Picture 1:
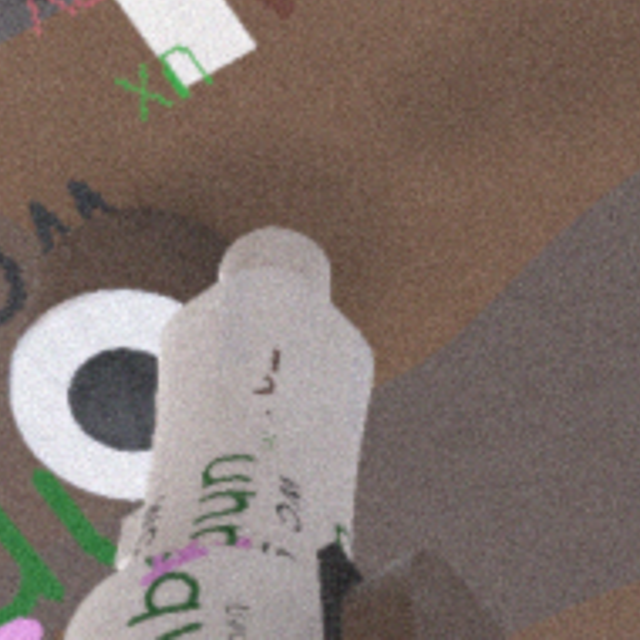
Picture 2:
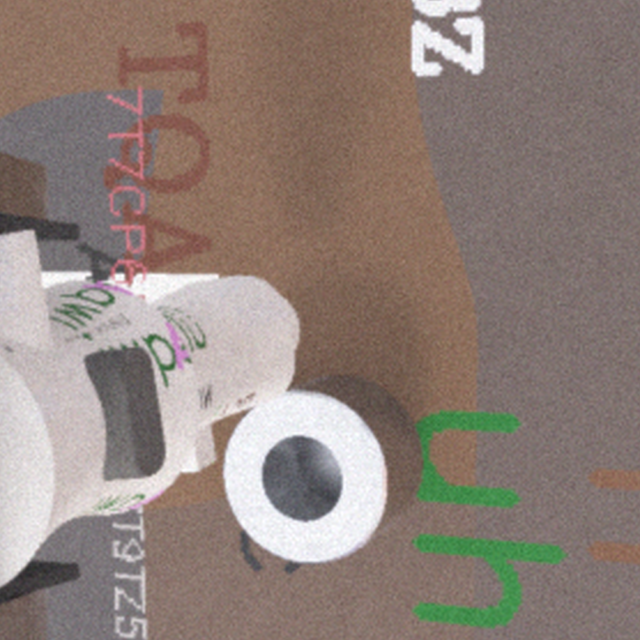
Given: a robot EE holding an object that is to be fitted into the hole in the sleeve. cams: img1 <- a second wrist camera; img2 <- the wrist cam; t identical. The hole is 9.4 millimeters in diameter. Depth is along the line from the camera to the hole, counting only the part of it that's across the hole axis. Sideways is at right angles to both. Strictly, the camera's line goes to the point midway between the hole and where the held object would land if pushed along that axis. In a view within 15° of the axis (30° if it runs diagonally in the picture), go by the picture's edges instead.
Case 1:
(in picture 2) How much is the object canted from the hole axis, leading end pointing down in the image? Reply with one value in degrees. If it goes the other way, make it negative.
-3

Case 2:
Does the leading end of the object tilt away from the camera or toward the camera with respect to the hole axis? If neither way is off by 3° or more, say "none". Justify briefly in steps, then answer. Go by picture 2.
Leading end at [264, 328]
50 mm back along its center line: [34, 419]
If it were straight, that would be at [7, 399]
The difference has a component of 17.2 px toward the camera
At about 11.01 px/mm, that's 17.2 / 11.01 = 1.6 mm
Its tail end leans asin(1.6 / 50) = 2° that way, so its leading end points away from the camera
So: none
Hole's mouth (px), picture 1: [128, 400]
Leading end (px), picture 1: [276, 272]
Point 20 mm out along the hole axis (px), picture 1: [90, 571]
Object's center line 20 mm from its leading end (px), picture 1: [255, 448]
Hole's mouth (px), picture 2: [301, 478]
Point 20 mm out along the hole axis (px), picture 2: [222, 519]
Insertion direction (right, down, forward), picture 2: [0.42, -0.11, 0.90]
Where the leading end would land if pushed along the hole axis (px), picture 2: [265, 328]
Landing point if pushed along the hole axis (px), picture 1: [276, 270]

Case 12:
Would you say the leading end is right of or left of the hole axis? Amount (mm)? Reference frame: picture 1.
9.2 mm right
